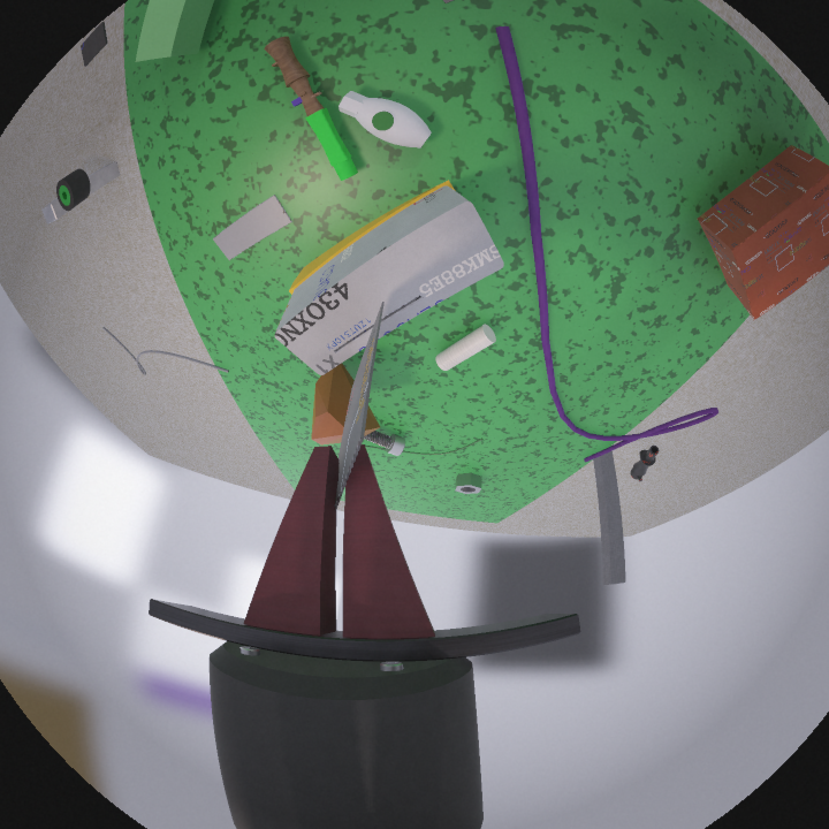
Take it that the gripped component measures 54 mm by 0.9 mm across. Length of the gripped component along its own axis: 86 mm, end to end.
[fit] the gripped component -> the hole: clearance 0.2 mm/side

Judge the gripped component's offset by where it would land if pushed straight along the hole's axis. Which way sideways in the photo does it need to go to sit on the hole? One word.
right
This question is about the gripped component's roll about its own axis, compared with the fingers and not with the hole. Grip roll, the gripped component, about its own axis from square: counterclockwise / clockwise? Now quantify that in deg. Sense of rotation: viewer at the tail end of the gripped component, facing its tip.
clockwise, 24.4 deg
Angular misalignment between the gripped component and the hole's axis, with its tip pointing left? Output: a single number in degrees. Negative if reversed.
-5.2
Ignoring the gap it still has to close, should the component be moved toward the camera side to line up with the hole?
Yes
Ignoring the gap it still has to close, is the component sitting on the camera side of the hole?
No
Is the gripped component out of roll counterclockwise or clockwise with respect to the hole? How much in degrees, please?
counterclockwise, 35.2 deg
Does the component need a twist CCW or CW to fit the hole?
It needs a 35.2° twist CW.
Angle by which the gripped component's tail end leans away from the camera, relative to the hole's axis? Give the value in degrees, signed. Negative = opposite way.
-6.3
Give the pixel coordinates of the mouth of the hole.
[375, 325]
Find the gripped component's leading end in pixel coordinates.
[366, 348]
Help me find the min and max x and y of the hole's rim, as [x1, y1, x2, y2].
[336, 297, 419, 351]
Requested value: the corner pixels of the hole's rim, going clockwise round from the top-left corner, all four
[336, 349], [418, 297], [419, 298], [337, 351]
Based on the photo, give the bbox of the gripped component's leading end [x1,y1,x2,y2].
[352, 303, 383, 386]
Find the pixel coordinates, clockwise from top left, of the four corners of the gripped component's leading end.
[381, 303], [383, 304], [354, 386], [352, 385]
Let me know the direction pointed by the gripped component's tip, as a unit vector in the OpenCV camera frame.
[-0.05, -0.66, 0.75]
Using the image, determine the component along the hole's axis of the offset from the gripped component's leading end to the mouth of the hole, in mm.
7 mm
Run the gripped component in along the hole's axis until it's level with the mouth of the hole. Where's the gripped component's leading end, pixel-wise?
[366, 340]
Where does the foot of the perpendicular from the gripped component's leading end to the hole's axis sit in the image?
[375, 332]
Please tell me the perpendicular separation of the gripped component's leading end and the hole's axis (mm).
11 mm
